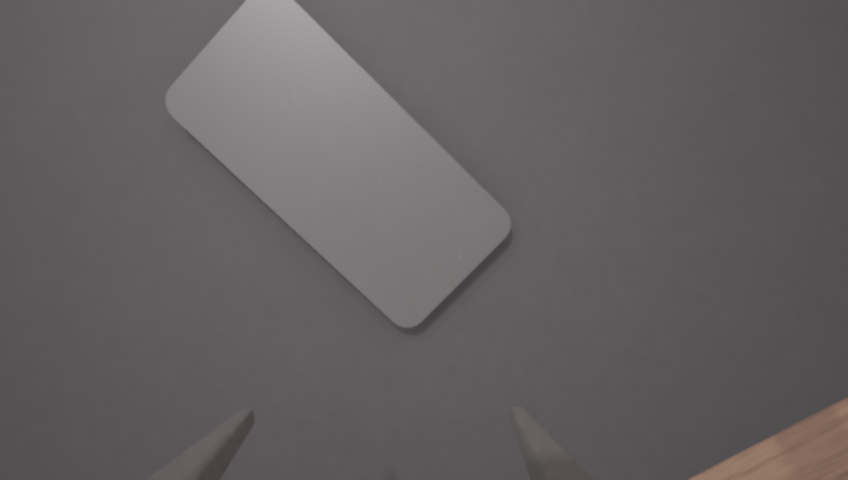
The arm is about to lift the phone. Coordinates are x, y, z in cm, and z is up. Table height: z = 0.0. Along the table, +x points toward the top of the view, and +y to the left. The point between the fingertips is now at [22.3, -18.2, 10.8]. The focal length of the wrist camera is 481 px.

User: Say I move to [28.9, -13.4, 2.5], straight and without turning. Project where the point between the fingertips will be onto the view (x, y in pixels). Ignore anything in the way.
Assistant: [280, 163]

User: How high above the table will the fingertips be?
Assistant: 2.5 cm

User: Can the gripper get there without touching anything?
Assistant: Yes.
